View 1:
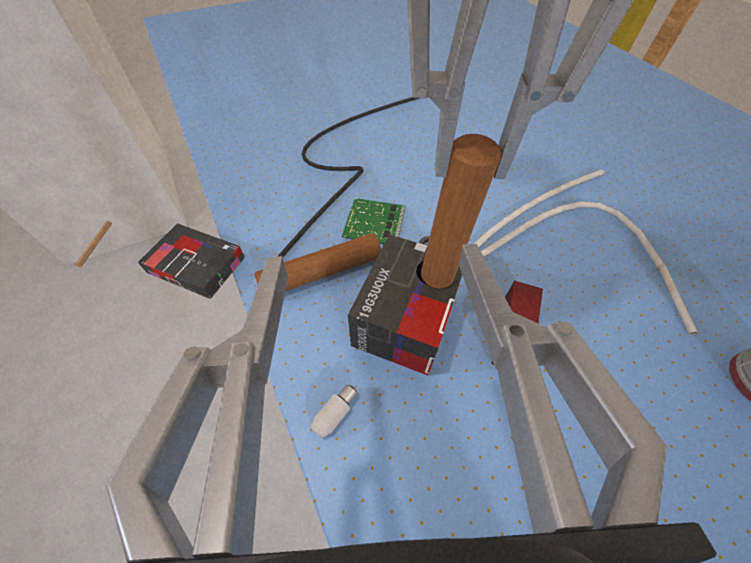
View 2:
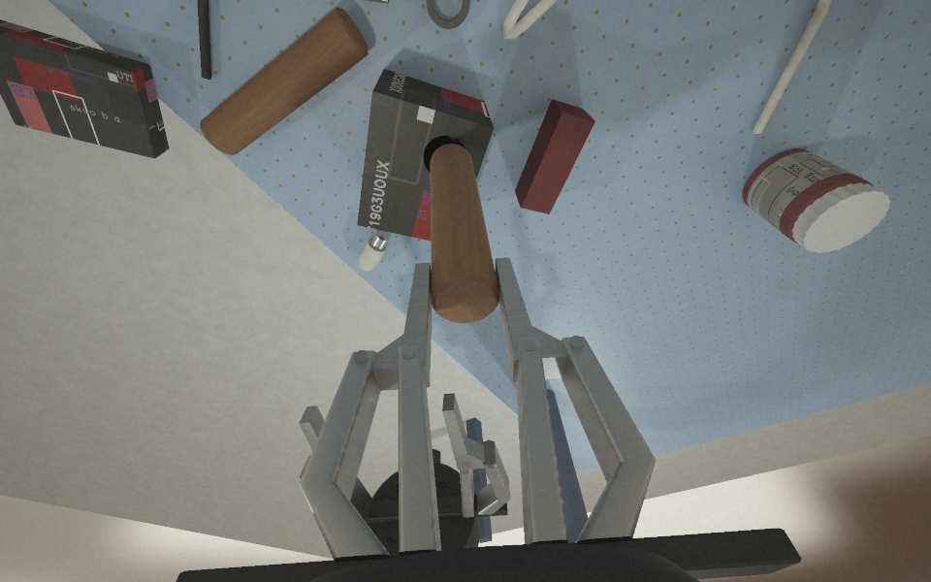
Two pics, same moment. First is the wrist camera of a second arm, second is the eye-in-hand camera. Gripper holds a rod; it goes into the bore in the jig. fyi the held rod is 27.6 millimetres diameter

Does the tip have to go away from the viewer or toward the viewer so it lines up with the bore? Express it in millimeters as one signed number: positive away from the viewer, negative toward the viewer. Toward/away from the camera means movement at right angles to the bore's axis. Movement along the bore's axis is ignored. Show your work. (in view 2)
View 2: tip at (451, 163), bore at (445, 158)
View 1: tip at (437, 275), bore at (432, 272)
Let g be the gap along the axis, d the offset away from view 2's camera, and s the offset to the right in view 2
s ≈ 3.6 mm
In view 2 it looks 3.5 mm out along the axis: 0.38 g + 0.92 d - 0.02 s = 3.5
In view 1 it looks -1.8 mm out along the axis: 0.61 g - 0.78 d + 0.17 s = -1.8
Solving: g = 0.7 mm, d = 3.6 mm
Answer: -3.6
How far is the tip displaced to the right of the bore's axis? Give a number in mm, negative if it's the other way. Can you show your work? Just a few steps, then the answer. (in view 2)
Tip at (451, 163), bore at (445, 158)
Gap along the axis ≈ 0.6 mm
Pushed straight in, it lands at (451, 163)
Its miss has a component of 5.5 px to the right
Scale that way ≈ 1.54 px/mm
Offset = 5.5 / 1.54 = 3.6 mm
Answer: 3.6
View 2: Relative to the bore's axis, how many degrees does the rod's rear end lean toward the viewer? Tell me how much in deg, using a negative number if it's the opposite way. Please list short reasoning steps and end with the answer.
If it were straight, the rod would be seen about 23° from end-on
It's seen about 25° from end-on
Its rear end leans 25 - 23 = 2° away from the viewer, so its tip points toward the viewer
Answer: -2
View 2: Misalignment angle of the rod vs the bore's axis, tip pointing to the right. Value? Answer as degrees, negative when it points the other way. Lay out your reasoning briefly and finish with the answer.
Tip at (451, 163)
50 mm back along its center line: (455, 204)
If it were straight, that would be at (453, 202)
The difference has a component of 1.6 px to the right
At about 1.82 px/mm, that's 1.6 / 1.82 = 0.9 mm
Its rear end leans asin(0.9 / 50) = 1° that way, so its tip points to the left
Answer: -1
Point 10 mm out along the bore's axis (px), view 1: (434, 264)
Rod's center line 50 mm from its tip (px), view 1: (449, 236)
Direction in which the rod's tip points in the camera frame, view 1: [-0.03, 0.54, 0.84]
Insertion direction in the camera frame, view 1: [-0.01, 0.57, 0.82]
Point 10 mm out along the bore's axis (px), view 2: (445, 164)
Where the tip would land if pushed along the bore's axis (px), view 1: (437, 275)
